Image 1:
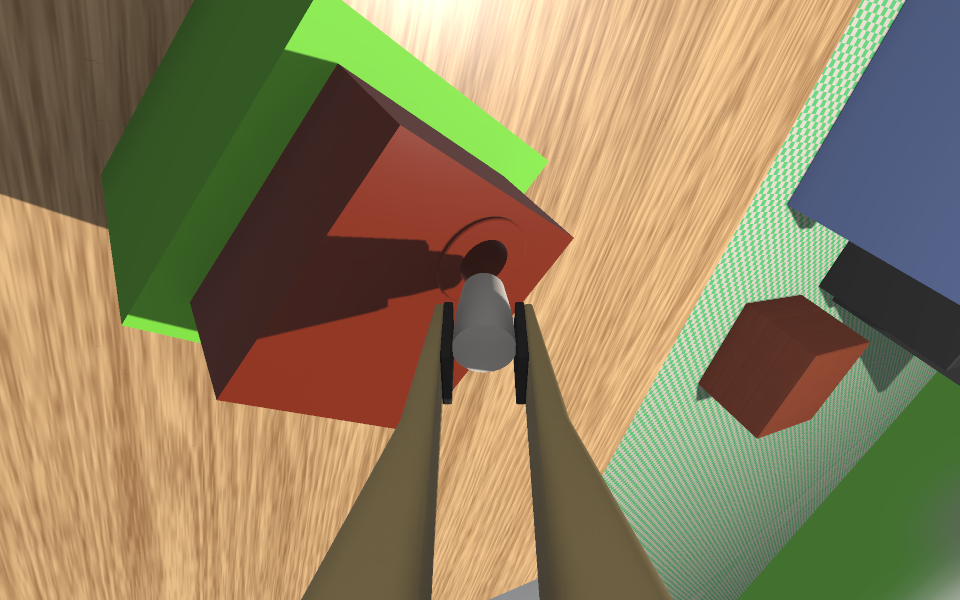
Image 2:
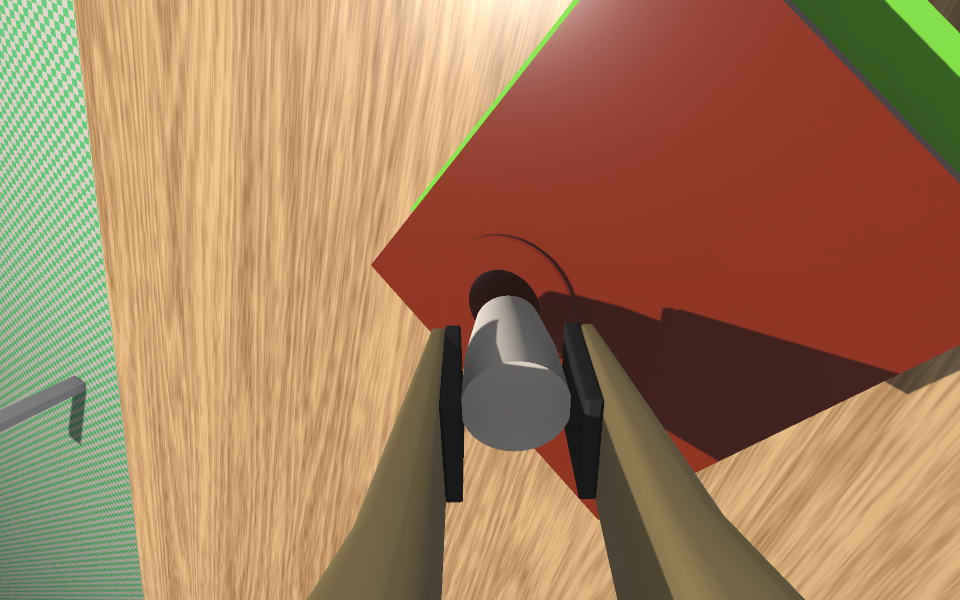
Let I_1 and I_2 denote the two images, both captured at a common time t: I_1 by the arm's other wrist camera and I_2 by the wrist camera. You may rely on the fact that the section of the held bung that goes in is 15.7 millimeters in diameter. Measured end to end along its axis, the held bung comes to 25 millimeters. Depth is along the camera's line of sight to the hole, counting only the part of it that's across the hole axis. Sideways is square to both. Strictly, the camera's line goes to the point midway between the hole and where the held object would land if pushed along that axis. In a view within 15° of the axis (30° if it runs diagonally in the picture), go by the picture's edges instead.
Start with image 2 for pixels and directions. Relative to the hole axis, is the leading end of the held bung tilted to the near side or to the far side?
far side

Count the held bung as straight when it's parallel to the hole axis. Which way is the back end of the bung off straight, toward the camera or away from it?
Toward the camera, by 18°.

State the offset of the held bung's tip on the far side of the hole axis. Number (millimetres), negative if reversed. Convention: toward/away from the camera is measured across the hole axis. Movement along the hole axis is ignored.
-5

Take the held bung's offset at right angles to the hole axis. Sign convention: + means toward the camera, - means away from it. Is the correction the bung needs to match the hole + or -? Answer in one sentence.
The correction is -.

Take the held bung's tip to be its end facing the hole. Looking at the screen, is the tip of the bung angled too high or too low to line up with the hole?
Too high

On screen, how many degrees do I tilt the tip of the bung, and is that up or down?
23°, down
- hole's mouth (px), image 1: (484, 263)
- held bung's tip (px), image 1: (483, 289)
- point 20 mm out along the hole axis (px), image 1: (518, 301)
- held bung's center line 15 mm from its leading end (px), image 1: (483, 323)
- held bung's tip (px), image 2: (507, 324)
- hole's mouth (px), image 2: (503, 307)
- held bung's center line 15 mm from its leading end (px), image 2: (512, 369)
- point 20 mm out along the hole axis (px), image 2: (454, 350)
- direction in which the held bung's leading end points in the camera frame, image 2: [-0.01, -0.46, 0.89]
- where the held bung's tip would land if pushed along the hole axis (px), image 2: (527, 305)
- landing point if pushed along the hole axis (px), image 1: (468, 272)

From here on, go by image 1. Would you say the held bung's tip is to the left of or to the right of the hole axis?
left

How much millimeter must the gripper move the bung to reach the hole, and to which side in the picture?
5 mm to the right
